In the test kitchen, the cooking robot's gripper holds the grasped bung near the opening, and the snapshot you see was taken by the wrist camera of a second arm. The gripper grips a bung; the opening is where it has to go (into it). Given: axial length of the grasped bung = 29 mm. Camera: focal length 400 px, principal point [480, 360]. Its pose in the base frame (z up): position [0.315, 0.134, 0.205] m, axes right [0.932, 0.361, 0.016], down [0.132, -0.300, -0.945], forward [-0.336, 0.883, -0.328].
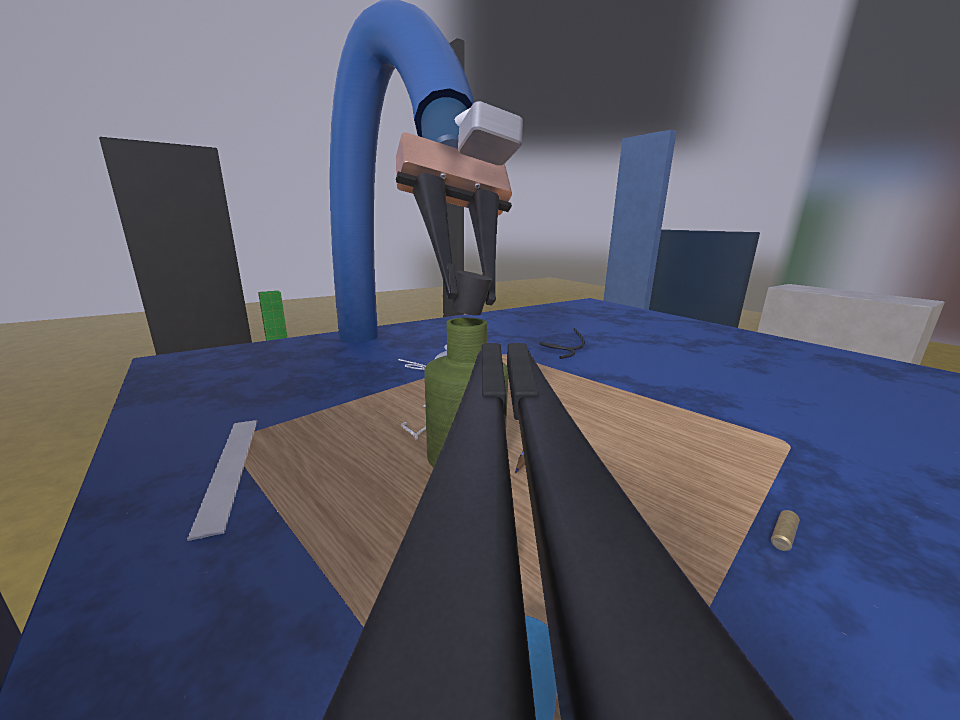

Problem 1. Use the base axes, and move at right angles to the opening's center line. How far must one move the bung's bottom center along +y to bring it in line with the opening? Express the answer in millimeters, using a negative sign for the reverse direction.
+2
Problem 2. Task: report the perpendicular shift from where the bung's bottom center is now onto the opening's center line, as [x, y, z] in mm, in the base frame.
[-0.5, 2.1, 0.0]
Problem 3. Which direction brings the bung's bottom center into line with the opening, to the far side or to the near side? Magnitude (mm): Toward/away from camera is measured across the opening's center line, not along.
Unclear from this view: somewhere between 6 mm to the near side and 9 mm to the far side. A closer look or another angle would help.
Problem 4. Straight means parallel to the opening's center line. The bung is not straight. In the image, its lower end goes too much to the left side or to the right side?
left
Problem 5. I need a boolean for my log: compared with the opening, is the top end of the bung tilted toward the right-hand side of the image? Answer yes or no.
yes
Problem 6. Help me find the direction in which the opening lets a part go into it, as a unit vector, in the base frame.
[0.00, 0.00, -1.00]
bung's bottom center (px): [466, 310]
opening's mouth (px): [466, 322]
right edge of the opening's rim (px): [483, 322]
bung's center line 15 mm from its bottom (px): [470, 292]
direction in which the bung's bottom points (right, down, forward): [-0.23, 0.92, 0.33]
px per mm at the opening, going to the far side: 0.3
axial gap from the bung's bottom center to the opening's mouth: 10 mm
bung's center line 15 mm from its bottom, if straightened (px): [466, 292]
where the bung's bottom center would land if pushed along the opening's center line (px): [466, 322]
